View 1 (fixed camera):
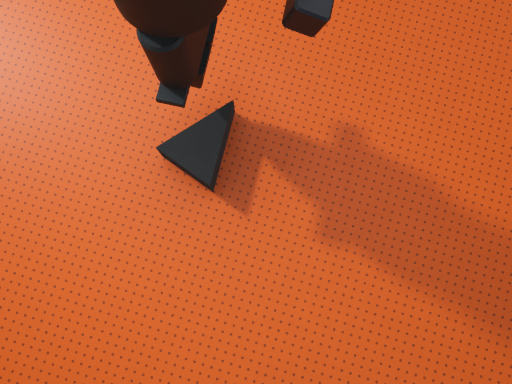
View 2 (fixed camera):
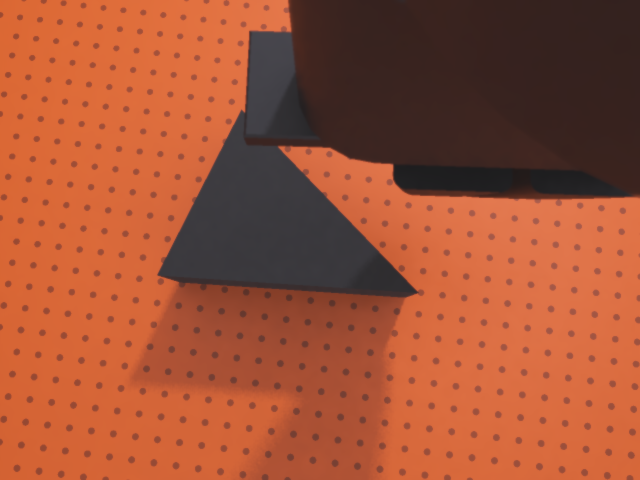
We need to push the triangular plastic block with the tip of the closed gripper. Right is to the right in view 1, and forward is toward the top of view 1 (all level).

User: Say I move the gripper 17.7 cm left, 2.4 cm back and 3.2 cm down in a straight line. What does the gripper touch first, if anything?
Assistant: Nothing
